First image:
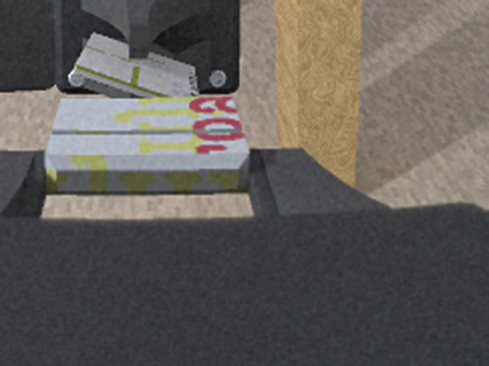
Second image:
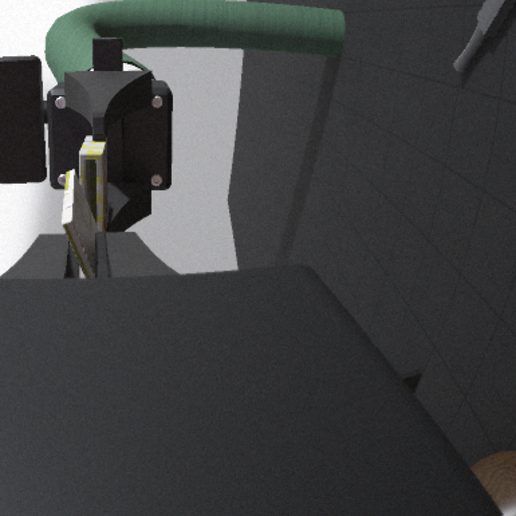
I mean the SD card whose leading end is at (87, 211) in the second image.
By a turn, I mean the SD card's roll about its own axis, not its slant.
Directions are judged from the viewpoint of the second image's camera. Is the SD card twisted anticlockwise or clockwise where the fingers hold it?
Anticlockwise
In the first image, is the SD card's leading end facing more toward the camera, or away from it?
Toward
